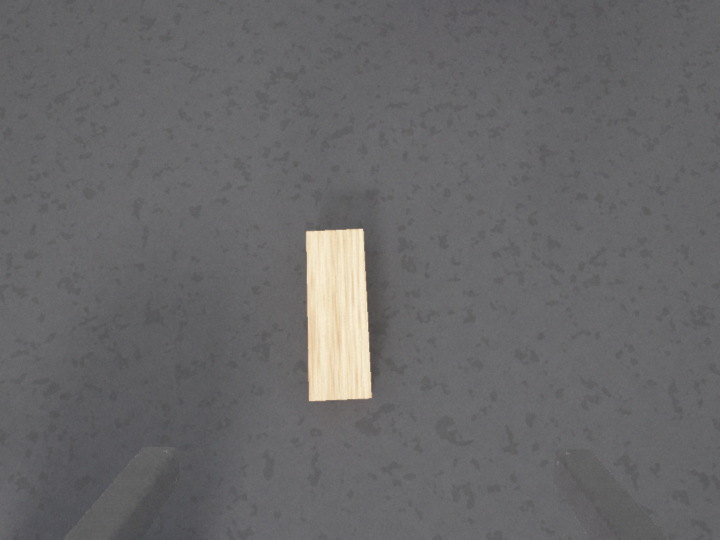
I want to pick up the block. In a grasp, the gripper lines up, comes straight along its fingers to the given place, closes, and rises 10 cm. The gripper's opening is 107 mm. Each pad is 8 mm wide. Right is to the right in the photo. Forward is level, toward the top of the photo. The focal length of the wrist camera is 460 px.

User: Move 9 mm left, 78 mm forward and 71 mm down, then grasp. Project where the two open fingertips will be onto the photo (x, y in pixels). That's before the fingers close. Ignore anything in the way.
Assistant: [235, 269] and [457, 269]

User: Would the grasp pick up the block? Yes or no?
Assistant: Yes

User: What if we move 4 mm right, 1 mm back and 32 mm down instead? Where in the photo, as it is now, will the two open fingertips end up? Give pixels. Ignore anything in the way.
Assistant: [225, 453] and [528, 454]

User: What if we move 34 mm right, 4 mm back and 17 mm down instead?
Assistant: [305, 469] and [642, 471]
